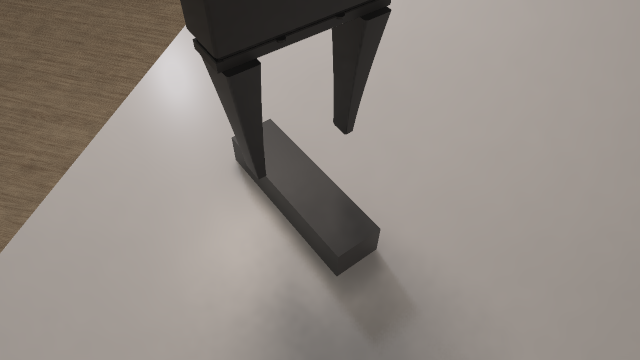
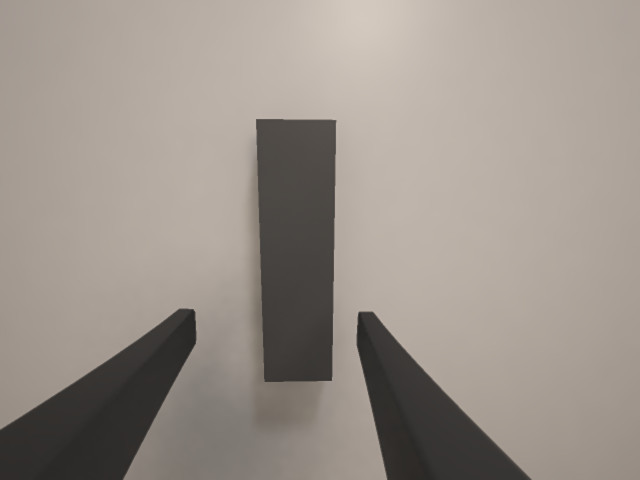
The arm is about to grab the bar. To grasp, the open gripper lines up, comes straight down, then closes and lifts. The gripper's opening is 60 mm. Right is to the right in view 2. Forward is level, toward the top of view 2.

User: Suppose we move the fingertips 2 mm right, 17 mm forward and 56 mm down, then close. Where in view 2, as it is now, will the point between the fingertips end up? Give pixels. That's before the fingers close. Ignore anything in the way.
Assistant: (288, 245)

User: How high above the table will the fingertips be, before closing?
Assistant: 16 mm

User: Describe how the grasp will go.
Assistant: It's held firmly, and lifts cleanly.

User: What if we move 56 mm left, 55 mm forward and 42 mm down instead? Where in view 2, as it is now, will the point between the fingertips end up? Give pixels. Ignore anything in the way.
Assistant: (156, 172)

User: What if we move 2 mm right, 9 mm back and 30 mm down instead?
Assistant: (287, 314)
